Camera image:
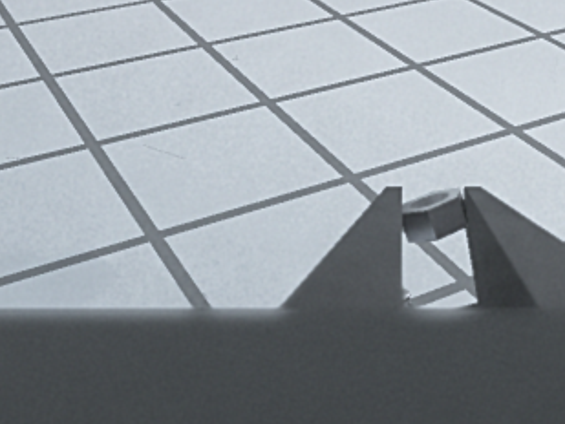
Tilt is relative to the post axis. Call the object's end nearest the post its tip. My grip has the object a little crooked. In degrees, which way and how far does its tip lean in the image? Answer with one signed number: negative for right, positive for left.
-10°
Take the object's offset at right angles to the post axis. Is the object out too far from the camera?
No
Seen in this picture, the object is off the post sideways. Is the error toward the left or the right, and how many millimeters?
Toward the right, 8.9 mm
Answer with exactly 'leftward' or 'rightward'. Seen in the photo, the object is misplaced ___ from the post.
rightward
